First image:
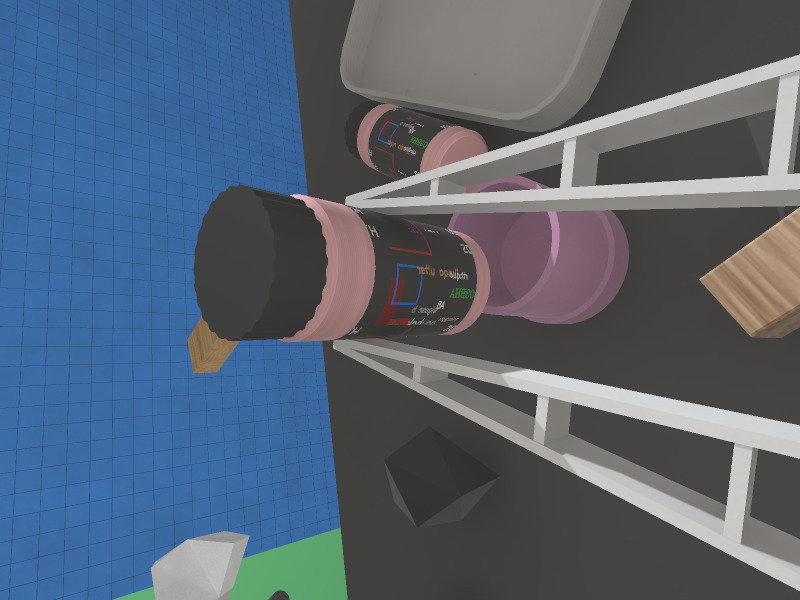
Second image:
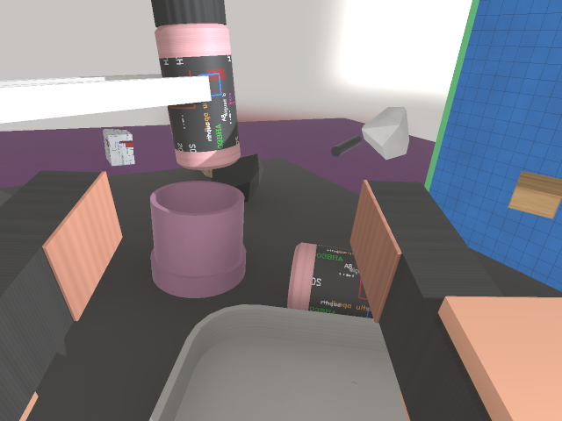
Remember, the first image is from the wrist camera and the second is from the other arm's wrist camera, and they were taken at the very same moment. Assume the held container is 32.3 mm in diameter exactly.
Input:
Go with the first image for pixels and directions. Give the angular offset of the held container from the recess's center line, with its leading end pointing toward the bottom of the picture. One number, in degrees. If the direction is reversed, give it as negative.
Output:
-1

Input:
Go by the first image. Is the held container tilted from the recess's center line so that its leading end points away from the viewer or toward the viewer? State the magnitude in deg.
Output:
Away, 7°

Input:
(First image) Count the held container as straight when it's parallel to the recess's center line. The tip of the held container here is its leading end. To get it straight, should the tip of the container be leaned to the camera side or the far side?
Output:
Lean it 7° to the camera side.

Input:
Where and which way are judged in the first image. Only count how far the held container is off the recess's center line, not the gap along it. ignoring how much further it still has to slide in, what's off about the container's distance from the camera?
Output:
it's too far

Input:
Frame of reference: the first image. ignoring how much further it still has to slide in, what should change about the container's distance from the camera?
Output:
make it closer
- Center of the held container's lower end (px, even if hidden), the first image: (448, 283)
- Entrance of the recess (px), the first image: (495, 244)
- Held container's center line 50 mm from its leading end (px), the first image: (325, 271)
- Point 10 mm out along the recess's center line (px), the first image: (475, 240)
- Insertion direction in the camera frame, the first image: [0.74, 0.06, 0.67]
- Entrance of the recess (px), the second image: (198, 196)
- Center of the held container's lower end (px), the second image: (209, 161)
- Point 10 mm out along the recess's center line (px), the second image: (198, 176)
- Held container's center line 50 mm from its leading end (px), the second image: (195, 56)
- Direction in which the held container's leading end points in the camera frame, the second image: [0.04, 0.91, 0.41]
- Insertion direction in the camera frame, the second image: [-0.08, 0.91, 0.41]
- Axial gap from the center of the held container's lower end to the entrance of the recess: 13.6 mm
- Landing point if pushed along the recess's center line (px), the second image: (209, 186)
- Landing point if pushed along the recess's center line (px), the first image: (475, 286)
